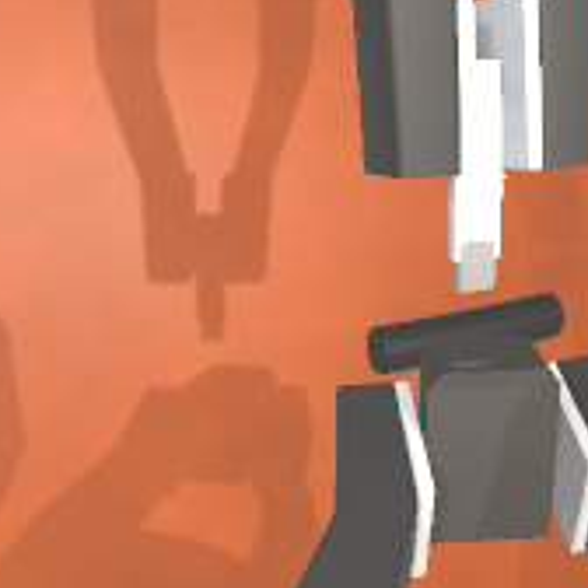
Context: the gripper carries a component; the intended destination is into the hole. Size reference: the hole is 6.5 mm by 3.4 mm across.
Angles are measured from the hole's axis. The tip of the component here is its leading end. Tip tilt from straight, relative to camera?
6° away from the camera.
